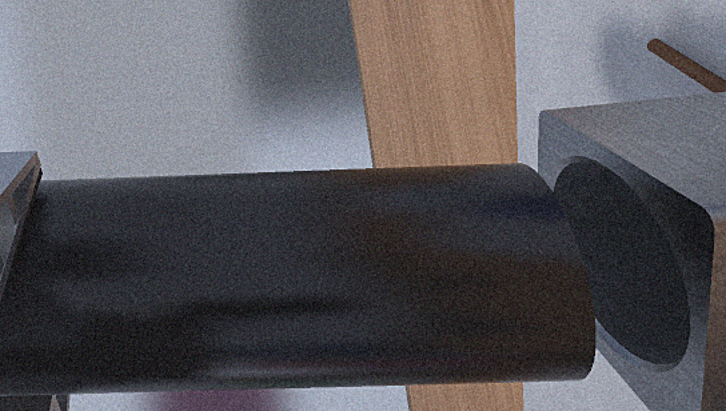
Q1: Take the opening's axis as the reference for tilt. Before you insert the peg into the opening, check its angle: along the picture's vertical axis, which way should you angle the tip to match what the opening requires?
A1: Up
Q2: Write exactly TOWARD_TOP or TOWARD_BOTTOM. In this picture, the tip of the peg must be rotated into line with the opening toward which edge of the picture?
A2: TOWARD_TOP
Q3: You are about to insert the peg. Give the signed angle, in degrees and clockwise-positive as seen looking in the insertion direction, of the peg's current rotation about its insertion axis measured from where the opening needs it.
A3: +22°
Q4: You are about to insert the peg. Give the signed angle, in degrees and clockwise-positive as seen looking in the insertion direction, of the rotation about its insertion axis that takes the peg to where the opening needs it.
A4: -22°
